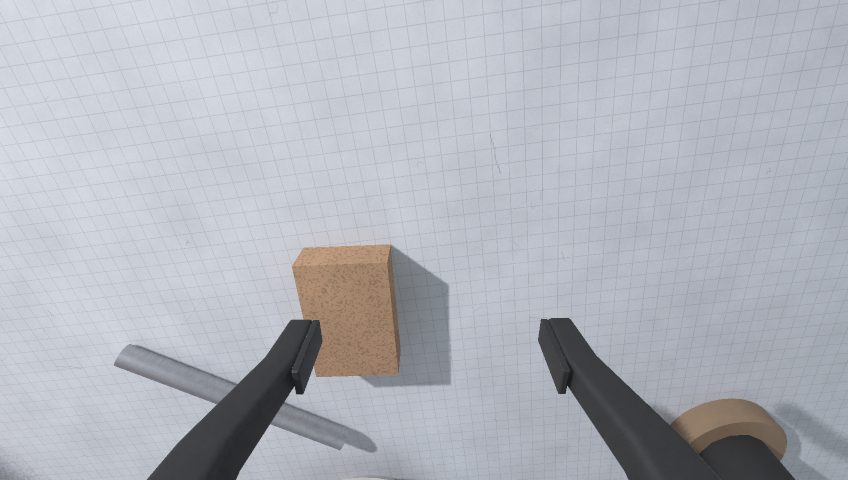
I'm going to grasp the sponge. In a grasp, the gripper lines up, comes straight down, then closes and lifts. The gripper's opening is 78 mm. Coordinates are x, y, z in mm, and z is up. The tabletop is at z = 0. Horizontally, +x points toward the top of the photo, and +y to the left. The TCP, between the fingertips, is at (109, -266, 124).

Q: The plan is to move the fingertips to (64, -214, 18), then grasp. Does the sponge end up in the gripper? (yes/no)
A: yes
